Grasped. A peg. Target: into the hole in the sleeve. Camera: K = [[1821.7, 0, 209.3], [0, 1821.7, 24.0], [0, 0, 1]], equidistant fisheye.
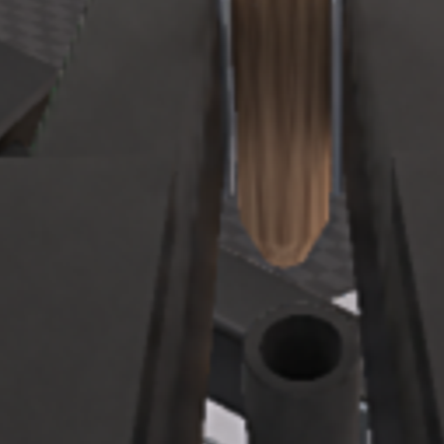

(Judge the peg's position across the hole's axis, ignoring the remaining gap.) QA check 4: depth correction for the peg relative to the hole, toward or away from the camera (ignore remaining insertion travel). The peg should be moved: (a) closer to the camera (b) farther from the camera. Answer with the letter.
b
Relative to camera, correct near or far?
Far
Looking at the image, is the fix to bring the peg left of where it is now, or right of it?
The fix is to bring it right.
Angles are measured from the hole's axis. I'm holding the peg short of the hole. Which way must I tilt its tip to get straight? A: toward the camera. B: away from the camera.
B
